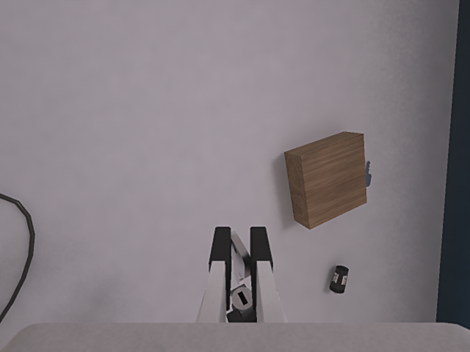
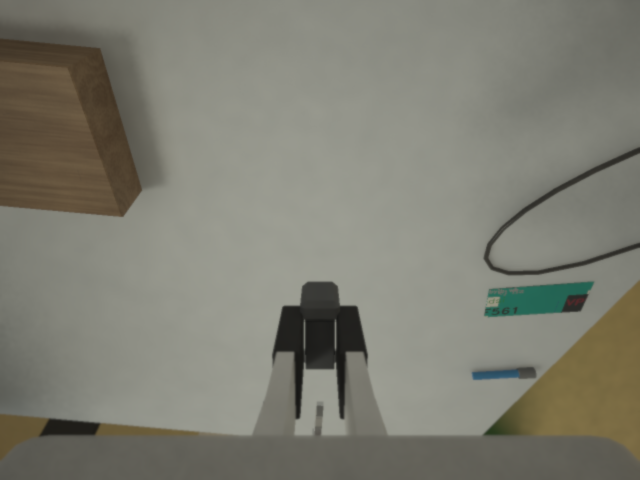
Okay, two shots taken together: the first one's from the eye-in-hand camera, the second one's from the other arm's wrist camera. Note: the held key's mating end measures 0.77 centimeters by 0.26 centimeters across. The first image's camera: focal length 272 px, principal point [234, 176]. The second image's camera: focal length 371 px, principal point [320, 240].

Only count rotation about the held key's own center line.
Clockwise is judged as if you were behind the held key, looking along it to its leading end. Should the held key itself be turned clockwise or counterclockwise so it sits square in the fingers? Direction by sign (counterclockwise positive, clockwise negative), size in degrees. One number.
-27
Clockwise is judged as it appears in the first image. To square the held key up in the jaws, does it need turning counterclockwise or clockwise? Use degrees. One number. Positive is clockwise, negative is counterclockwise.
27
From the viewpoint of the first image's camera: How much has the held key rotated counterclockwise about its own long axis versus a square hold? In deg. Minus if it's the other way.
27
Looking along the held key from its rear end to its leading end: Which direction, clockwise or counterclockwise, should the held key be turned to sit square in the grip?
Clockwise
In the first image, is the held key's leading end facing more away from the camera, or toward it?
Away
